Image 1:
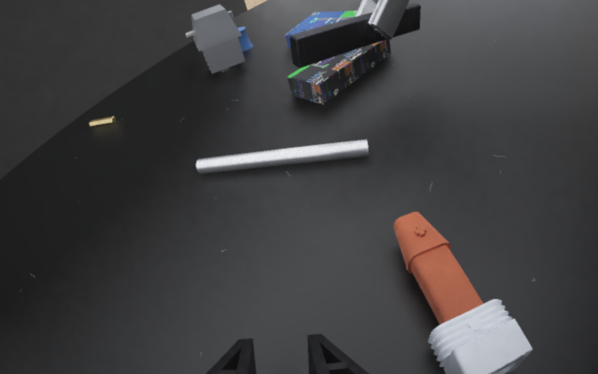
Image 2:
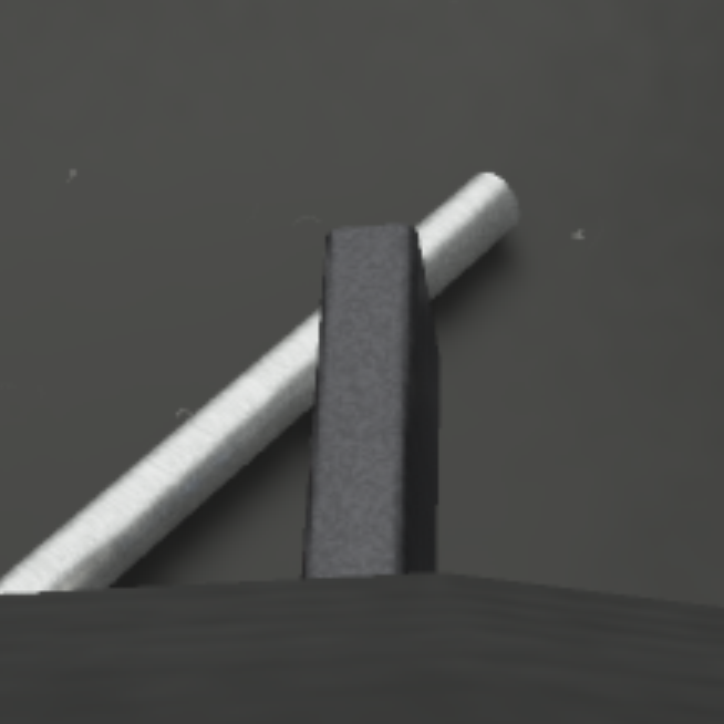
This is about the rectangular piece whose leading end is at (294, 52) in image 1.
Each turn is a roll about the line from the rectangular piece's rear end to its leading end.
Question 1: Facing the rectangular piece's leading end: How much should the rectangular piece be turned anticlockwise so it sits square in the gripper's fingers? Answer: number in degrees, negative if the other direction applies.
11
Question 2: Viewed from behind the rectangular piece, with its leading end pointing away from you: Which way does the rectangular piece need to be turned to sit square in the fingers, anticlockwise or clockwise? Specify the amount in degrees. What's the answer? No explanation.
11° clockwise
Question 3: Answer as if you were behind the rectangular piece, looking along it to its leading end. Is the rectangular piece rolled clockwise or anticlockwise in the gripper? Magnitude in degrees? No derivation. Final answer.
11° anticlockwise
